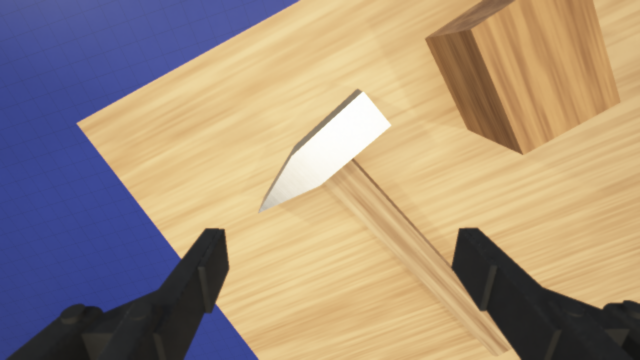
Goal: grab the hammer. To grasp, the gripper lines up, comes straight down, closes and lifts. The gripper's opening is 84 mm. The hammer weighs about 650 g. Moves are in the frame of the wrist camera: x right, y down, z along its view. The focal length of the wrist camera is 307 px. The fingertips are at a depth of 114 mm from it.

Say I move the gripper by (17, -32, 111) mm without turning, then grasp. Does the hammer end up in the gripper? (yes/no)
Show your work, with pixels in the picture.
Open fingertips: (297, 171) and (411, 171)
Their height above the table: 18 mm
Way in: a finger hits the hammer at (296, 187).
Answer: no

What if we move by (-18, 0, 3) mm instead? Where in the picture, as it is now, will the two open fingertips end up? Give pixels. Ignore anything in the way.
(181, 247) and (402, 246)

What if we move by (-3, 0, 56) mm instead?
(252, 226) and (404, 225)
